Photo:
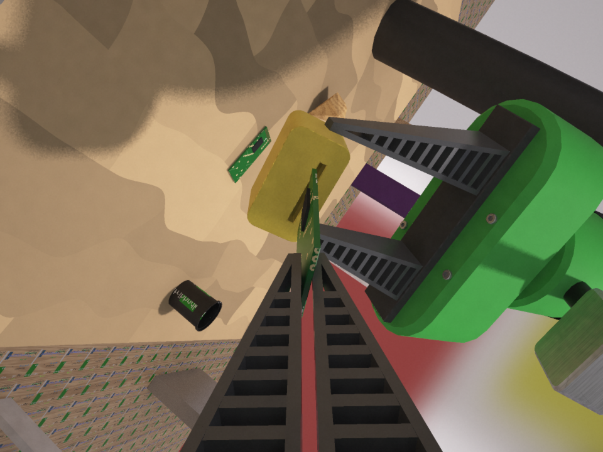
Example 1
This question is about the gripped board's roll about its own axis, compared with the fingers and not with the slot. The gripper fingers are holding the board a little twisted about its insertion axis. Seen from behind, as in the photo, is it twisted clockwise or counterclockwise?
Clockwise
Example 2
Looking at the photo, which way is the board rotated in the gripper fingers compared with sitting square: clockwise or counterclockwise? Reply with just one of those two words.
clockwise
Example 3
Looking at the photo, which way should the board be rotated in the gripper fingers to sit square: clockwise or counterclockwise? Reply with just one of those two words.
counterclockwise
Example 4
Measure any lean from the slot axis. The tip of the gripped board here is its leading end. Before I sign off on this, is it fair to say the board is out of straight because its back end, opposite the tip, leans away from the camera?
No
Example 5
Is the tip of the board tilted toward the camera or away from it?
away
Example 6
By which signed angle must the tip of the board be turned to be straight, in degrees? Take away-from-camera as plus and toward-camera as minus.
-2°
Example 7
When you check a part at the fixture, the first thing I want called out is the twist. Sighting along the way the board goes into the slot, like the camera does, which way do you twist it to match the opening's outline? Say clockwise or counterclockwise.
clockwise
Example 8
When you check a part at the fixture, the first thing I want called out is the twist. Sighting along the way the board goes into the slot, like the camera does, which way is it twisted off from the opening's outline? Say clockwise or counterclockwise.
counterclockwise
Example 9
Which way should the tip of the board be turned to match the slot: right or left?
Left
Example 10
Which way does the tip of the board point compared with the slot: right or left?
Right
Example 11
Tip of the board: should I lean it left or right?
Left.
